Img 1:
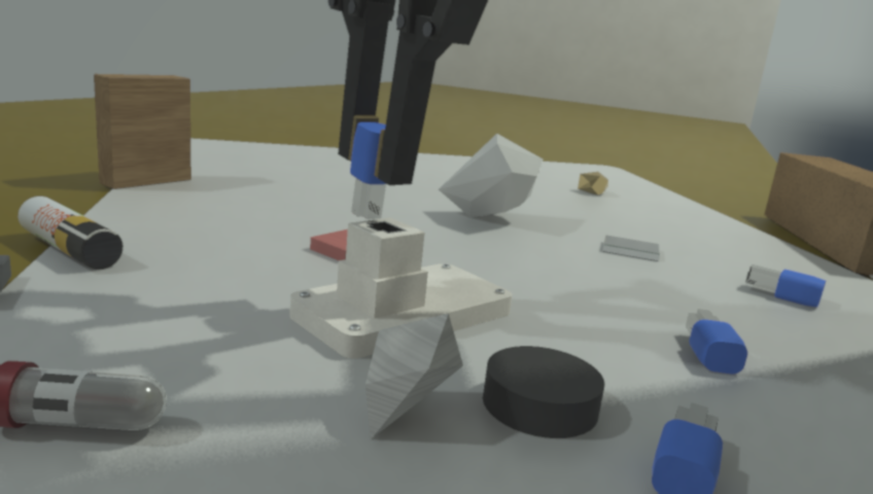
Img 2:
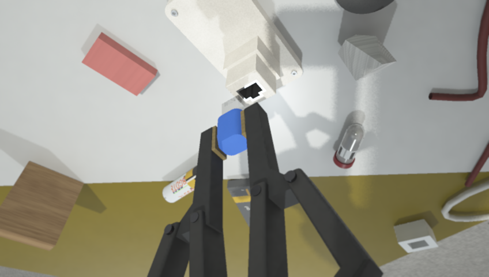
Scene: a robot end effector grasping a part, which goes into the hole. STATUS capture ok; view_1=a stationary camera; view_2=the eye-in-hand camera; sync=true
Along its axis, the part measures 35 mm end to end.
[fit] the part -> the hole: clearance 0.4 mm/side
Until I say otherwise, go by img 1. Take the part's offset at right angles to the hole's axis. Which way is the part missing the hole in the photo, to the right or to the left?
It's missing it to the left.
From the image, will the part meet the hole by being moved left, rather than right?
No
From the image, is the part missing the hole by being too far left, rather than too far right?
Yes
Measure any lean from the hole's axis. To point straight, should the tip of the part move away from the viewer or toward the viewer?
toward
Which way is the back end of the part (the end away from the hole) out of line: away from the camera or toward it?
Toward it
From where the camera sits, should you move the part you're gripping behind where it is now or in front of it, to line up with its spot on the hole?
In front
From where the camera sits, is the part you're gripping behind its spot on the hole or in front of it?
Behind
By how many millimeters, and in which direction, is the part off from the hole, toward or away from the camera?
10.2 mm away from the camera
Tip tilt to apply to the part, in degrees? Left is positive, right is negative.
-4°
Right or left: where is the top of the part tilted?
right
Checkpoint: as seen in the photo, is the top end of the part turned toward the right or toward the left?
right
